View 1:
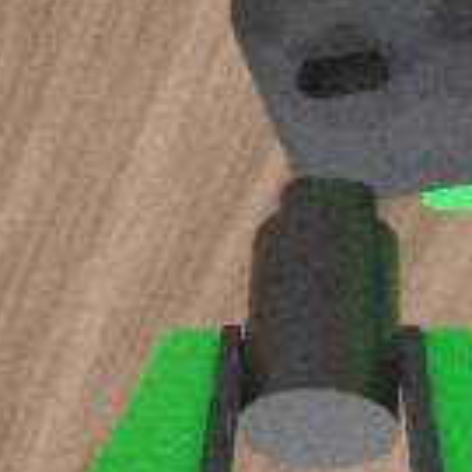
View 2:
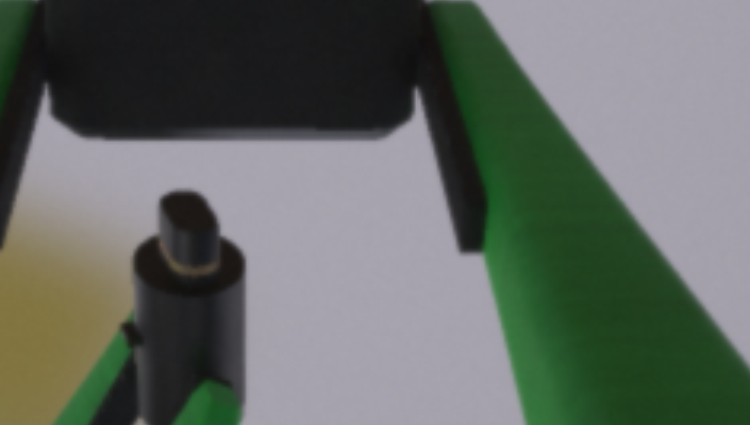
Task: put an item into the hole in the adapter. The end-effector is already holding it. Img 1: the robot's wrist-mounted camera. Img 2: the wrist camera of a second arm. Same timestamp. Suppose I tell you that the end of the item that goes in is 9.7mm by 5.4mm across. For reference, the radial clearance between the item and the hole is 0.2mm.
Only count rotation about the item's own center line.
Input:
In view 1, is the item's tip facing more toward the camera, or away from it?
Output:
away
